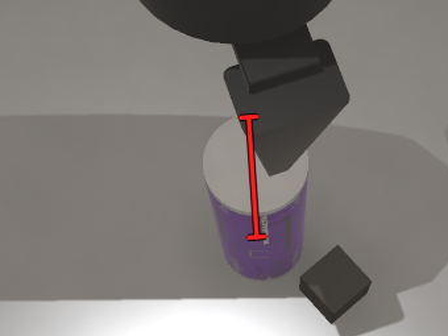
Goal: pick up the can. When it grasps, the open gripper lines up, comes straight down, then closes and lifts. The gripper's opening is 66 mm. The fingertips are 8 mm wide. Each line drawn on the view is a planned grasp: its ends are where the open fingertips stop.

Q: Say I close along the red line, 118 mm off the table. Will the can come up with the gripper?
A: Yes.
